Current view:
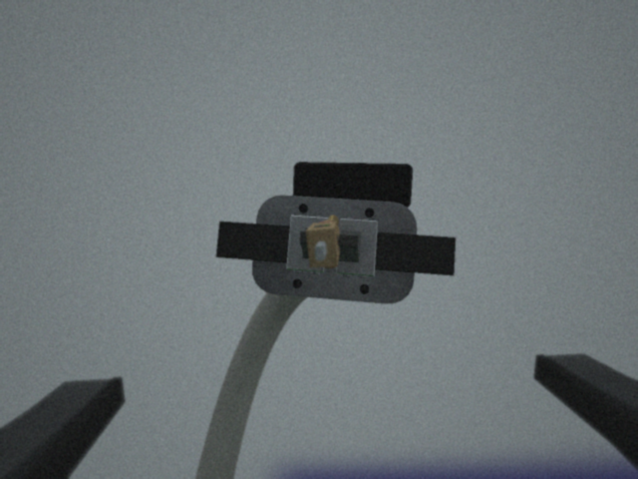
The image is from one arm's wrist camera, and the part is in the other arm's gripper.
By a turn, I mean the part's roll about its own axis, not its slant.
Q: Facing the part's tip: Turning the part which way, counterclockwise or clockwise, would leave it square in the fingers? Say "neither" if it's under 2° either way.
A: clockwise
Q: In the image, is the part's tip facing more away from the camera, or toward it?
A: toward
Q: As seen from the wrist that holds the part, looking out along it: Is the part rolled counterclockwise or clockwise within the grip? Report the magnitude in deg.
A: 9° clockwise
